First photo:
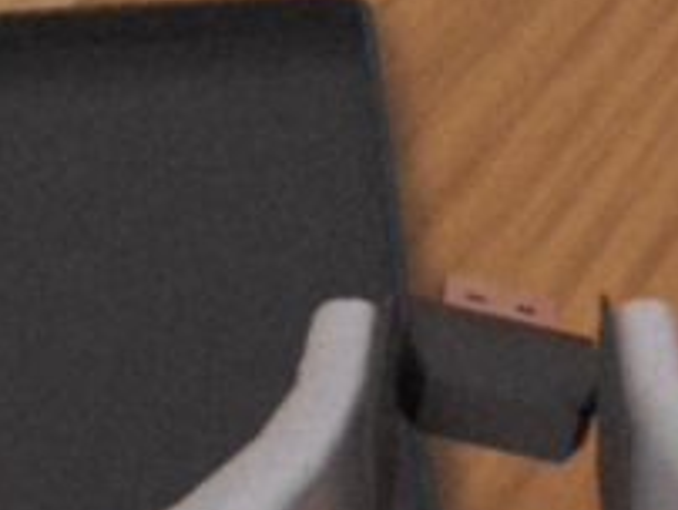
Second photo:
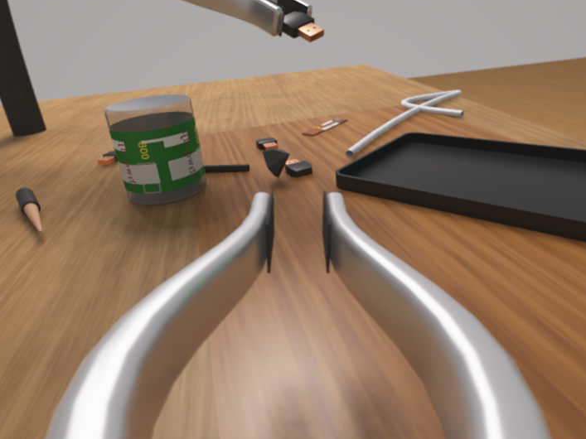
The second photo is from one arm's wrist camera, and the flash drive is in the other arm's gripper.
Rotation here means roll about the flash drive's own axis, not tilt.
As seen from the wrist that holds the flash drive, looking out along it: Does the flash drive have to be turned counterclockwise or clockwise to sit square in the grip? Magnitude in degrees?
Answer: 14 degrees counterclockwise
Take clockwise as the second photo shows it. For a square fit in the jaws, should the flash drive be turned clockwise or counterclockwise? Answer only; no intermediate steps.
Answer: Clockwise
